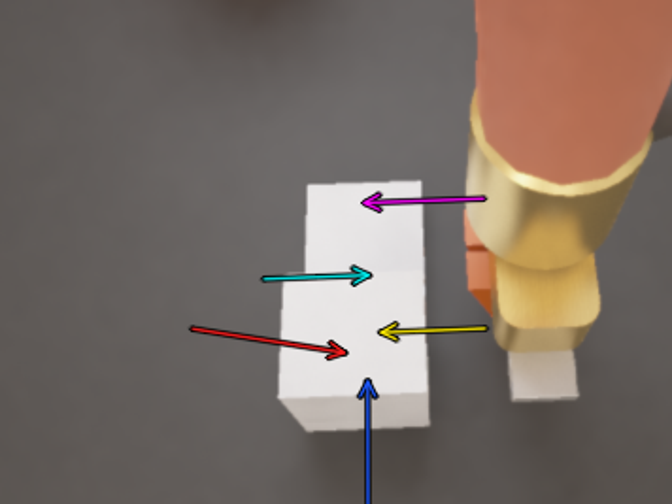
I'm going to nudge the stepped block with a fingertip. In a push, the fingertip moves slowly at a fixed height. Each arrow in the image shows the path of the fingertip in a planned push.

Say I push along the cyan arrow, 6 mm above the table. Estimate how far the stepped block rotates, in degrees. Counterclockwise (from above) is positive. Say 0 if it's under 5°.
-34
